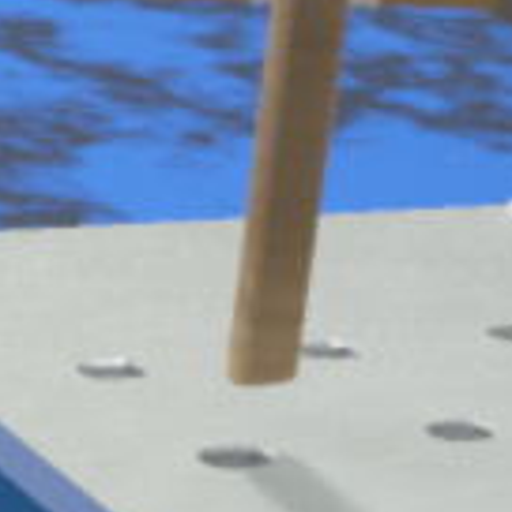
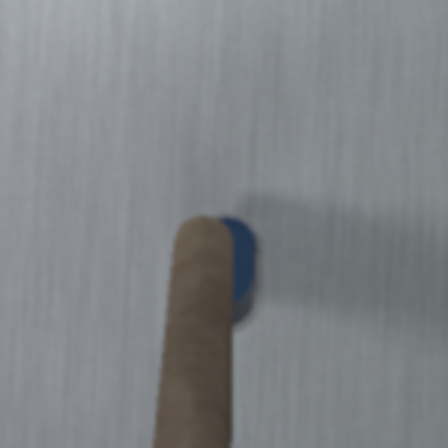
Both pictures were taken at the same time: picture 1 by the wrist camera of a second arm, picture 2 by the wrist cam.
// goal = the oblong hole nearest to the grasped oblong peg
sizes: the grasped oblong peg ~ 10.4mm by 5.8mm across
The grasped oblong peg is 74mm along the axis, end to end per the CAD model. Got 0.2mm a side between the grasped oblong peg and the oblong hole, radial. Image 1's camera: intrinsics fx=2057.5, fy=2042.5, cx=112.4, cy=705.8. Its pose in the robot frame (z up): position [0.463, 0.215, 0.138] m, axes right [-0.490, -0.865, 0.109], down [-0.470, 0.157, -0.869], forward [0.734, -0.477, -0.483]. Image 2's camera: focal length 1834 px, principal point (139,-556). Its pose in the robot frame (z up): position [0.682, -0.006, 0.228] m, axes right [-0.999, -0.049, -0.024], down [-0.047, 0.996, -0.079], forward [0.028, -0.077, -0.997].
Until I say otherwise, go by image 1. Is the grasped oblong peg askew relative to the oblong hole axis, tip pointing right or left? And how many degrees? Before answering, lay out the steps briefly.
Tip at (260,380)
30 mm back along its center line: (290,156)
If it were straight, that would be at (294,158)
The difference has a component of 4.1 px left
At about 7.88 px/mm, that's 4.1 / 7.88 = 0.5 mm
Its back end leans asin(0.5 / 30) = 1° that way, so its tip points right
Answer: Right, 1°
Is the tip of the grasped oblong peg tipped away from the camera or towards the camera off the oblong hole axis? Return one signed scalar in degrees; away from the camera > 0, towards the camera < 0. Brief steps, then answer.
If it were straight, the grasped oblong peg would be seen about 71° from end-on
It's seen about 72° from end-on
Its back end leans 72 - 71 = 1° away from the camera, so its tip points towards the camera
Answer: -1
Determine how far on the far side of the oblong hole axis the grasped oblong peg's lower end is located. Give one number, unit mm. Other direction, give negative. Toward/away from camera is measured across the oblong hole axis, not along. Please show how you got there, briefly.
Image 1: tip at (260,380), oblong hole at (237,456)
Image 2: tip at (203,268), oblong hole at (226,273)
Let g be the gap along the axis, d the offset away from image 1's camera, and s the offset to the right in image 1
s ≈ 1.5 mm
In image 1 it looks 10.6 mm out along the axis: 0.93 g + 0.37 d = 10.6
In image 2 it looks -0.6 mm out along the axis: 0.34 g - 0.63 d - 0.7 s = -0.6
Solving: g = 9.6 mm, d = 4.5 mm
Answer: 4.5
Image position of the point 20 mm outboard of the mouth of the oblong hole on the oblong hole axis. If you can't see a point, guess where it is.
(258,314)
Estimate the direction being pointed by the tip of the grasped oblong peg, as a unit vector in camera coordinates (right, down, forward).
[-0.09, 0.88, 0.46]
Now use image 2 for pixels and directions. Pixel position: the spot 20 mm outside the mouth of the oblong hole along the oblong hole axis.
(231,356)
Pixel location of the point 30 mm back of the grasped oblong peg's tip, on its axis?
(195,406)
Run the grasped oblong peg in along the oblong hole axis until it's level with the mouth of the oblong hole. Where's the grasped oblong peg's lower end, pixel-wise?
(202,233)
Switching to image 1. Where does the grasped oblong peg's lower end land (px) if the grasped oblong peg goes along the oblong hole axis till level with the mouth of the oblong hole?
(250,446)
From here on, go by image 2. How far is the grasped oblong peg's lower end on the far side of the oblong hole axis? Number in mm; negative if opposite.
-4.0
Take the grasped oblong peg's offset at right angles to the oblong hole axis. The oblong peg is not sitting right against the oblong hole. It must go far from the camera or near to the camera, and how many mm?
Far from the camera, by 4.0 mm.
